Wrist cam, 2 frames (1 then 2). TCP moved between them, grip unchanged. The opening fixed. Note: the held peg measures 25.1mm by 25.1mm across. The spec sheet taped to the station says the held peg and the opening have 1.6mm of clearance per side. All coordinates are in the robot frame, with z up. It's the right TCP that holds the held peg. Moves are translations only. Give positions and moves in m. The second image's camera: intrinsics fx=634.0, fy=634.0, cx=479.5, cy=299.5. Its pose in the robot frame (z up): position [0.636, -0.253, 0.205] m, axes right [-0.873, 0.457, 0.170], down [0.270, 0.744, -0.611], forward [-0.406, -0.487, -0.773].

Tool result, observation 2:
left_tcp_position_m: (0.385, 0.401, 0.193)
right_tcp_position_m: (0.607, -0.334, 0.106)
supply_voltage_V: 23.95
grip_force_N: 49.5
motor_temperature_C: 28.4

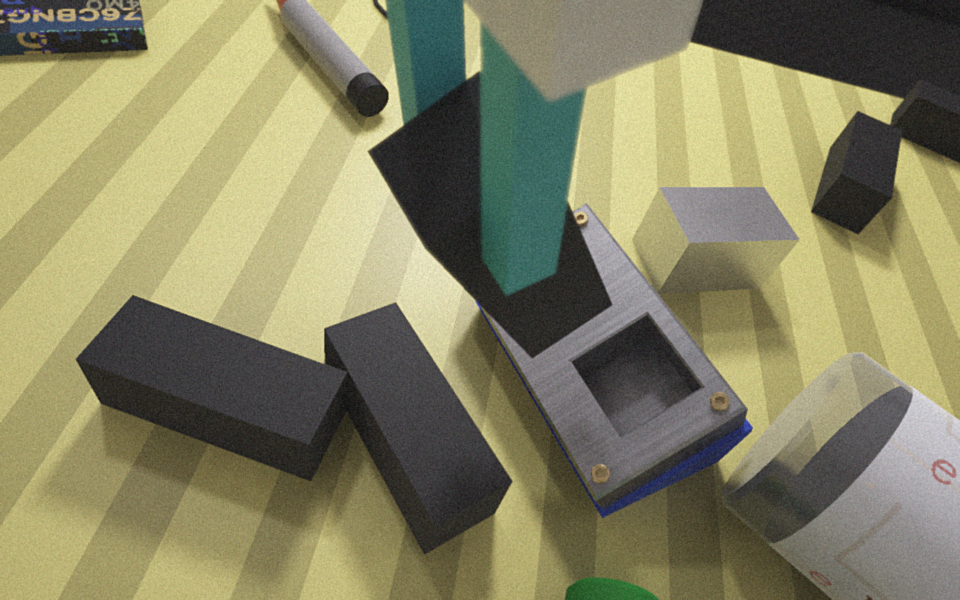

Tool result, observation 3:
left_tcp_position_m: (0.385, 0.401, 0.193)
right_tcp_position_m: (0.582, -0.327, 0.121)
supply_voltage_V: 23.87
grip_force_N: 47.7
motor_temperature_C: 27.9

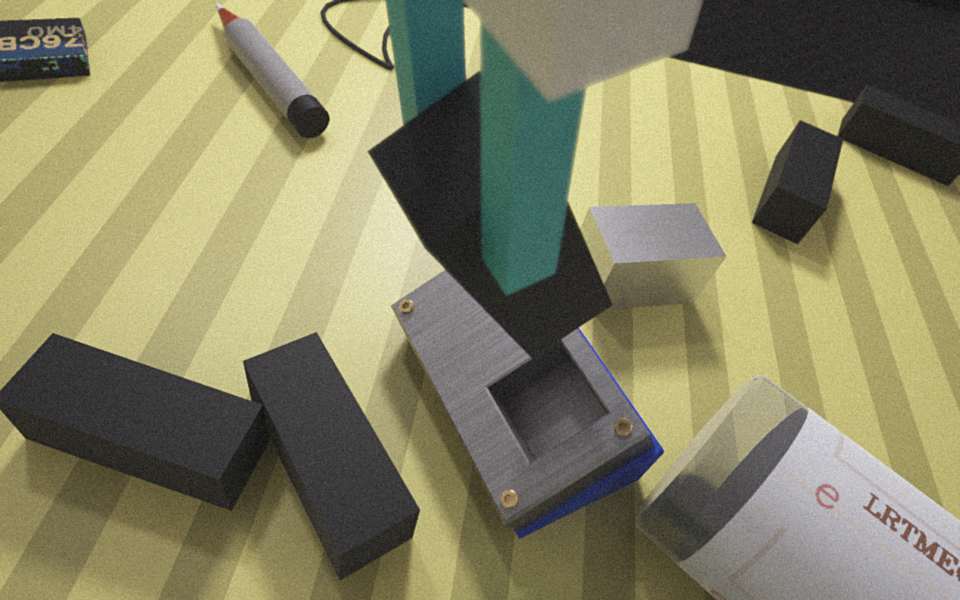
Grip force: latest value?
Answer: 47.7 N
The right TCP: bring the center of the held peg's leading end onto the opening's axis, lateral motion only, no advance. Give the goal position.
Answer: (0.597, -0.316, 0.112)
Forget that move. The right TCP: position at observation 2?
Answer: (0.607, -0.334, 0.106)
